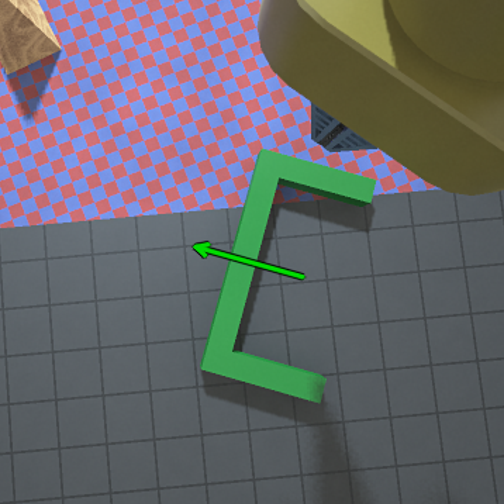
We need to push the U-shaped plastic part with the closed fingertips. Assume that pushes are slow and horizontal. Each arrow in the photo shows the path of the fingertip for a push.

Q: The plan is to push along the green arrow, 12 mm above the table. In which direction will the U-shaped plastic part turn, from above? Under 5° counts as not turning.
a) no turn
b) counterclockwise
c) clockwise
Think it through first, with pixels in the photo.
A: The push goes from (302, 276) to (195, 246).
In the photo, it goes mostly left.
The center of mass is at (268, 268).
The push's line passes through the center of mass.
Pushing left, through the center of mass, slides it with almost no turn.
Answer: a
